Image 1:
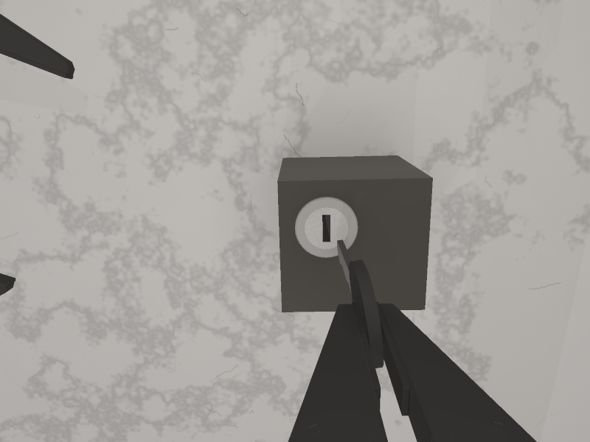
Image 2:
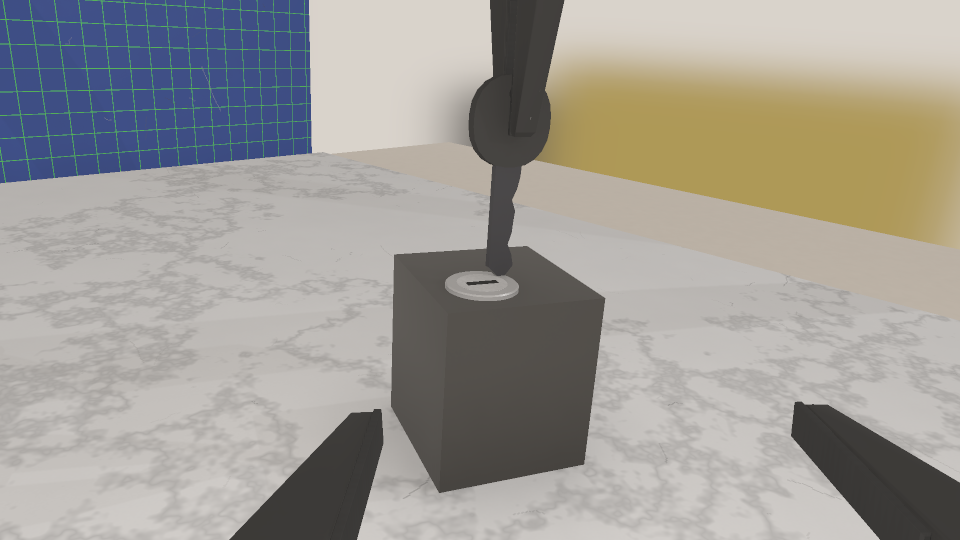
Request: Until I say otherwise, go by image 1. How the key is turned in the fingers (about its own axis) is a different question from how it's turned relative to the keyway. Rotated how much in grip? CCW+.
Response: +8°
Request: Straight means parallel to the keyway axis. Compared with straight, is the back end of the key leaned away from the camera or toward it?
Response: Away from the camera
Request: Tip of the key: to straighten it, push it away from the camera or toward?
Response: Away
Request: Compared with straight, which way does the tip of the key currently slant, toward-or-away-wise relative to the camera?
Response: Toward the camera
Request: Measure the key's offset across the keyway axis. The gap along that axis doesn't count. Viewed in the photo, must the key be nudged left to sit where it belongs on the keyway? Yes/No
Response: Yes
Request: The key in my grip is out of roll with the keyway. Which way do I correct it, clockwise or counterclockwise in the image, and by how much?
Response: Clockwise, by 8°.
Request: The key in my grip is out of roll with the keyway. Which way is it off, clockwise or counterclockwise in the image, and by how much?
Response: Counterclockwise, by 8°.
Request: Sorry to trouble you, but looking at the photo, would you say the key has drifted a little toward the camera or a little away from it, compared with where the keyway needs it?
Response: away
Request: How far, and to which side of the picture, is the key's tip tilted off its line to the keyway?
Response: 2° to the left
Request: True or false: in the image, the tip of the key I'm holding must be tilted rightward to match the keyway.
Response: True
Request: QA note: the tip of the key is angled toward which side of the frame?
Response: Left
